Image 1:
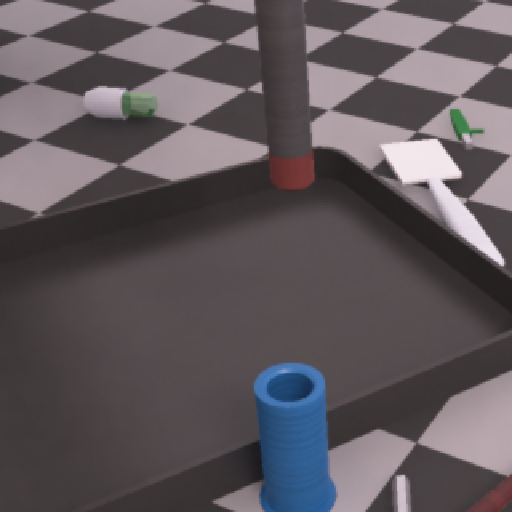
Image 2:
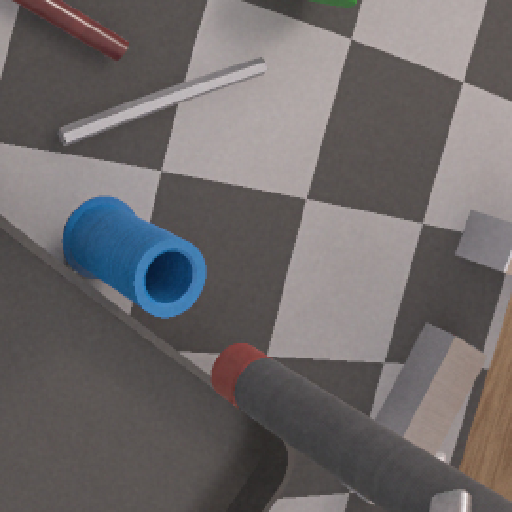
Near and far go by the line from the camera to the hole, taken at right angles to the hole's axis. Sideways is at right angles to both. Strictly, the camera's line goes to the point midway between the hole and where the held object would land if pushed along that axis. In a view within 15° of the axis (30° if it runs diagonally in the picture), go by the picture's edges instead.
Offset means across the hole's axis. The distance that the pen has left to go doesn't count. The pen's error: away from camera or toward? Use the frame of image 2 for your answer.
Toward the camera.

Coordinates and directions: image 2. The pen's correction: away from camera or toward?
Away from the camera.

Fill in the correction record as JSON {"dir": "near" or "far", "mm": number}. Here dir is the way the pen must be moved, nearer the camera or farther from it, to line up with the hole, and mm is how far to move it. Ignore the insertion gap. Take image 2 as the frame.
{"dir": "far", "mm": 11.2}

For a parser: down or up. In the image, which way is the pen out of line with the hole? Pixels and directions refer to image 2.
down

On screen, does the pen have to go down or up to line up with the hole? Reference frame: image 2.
Up

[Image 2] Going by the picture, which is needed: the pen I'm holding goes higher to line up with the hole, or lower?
higher
